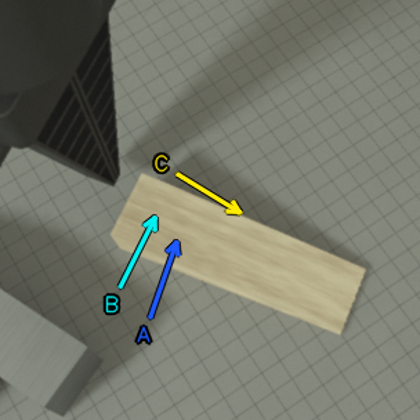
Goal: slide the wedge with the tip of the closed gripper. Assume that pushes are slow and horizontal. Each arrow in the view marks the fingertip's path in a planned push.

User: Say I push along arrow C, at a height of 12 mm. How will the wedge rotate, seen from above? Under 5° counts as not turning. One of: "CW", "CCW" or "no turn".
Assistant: no turn
